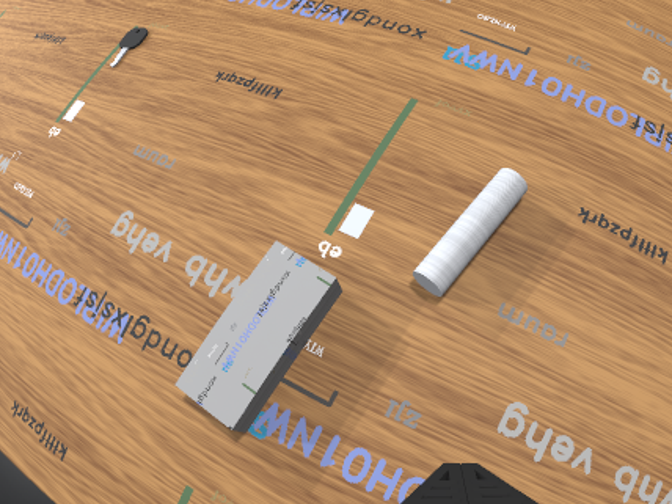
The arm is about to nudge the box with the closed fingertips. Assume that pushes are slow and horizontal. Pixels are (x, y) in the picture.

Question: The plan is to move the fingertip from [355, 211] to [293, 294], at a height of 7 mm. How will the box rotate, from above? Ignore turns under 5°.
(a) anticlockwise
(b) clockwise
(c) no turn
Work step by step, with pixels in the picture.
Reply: In the picture, it goes mostly down.
The center of mass is at [259, 336].
The push's line passes through the center of mass.
Pushing down, through the center of mass, slides it with almost no turn.
Answer: c
